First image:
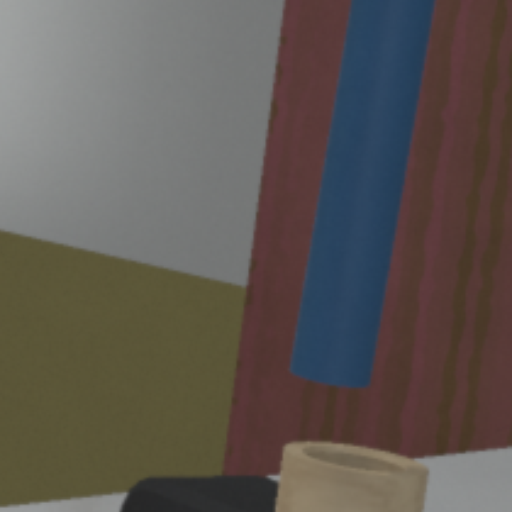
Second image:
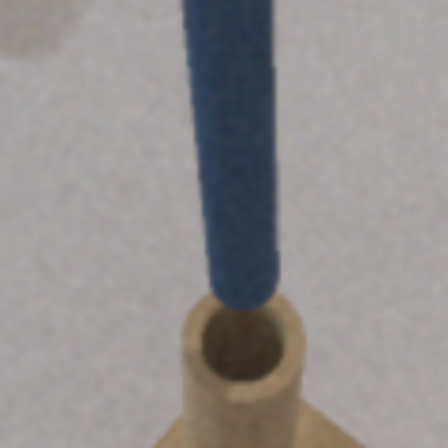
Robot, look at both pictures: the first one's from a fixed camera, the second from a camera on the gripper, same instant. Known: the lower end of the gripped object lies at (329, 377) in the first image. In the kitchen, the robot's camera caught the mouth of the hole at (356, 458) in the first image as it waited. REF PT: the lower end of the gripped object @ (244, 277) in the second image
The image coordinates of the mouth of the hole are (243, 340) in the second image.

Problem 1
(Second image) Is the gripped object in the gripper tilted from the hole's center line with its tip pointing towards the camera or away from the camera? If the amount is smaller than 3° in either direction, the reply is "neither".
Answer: neither

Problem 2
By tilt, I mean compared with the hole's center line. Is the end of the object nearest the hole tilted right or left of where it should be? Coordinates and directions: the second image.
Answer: right

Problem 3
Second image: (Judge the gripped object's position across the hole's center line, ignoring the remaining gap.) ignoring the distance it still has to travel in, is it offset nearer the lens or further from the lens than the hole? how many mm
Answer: further from the lens, 3 mm

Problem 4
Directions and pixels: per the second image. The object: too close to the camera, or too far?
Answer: Too far
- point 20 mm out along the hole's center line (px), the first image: (387, 227)
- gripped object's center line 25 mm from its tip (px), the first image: (378, 87)
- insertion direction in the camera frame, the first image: [-0.12, 0.99, 0.07]
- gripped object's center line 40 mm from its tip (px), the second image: (230, 51)
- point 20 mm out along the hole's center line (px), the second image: (246, 245)
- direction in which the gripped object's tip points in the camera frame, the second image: [0.00, 0.62, 0.79]
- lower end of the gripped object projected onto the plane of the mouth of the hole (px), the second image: (243, 308)
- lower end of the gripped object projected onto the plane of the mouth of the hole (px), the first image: (319, 455)

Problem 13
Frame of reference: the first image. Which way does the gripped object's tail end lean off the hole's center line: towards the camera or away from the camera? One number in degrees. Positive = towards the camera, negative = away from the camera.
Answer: 2

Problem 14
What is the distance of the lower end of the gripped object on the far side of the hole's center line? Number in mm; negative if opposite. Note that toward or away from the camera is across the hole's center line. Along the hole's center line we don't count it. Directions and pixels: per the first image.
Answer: -1

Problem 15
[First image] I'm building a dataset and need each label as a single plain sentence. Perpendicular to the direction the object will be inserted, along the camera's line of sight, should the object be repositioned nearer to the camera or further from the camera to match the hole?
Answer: It should be repositioned further from the camera.
